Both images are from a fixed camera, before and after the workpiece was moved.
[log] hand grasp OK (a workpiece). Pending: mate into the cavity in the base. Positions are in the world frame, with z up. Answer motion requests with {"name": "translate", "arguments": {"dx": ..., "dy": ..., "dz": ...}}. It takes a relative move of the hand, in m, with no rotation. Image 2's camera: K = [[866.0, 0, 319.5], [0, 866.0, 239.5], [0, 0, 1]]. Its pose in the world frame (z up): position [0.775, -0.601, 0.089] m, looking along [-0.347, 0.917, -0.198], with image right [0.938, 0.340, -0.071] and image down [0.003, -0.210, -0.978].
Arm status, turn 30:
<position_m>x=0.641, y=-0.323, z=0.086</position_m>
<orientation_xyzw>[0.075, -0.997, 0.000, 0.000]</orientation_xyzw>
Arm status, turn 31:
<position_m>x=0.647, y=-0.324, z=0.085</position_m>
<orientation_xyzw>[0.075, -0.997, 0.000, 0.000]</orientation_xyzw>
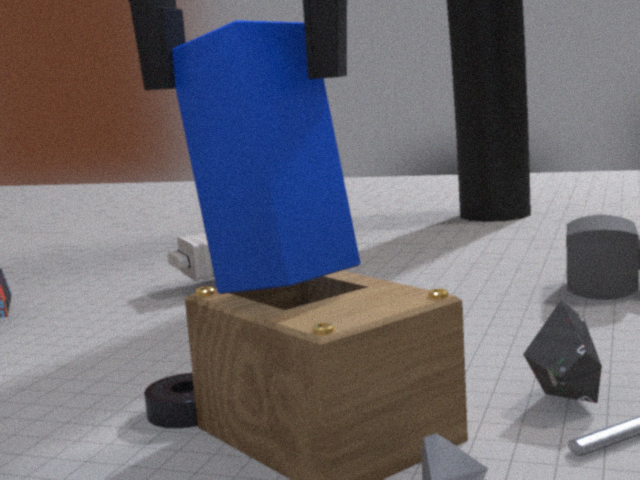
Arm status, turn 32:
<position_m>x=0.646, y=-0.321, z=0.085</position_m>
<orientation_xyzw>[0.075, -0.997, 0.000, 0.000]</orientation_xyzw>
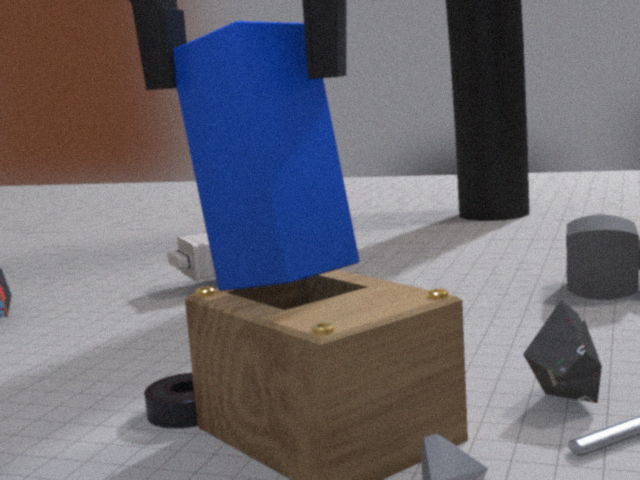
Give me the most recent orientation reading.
[0.075, -0.997, 0.000, 0.000]
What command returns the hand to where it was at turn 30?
{"name": "translate", "arguments": {"dx": -0.005, "dy": -0.002, "dz": 0.001}}
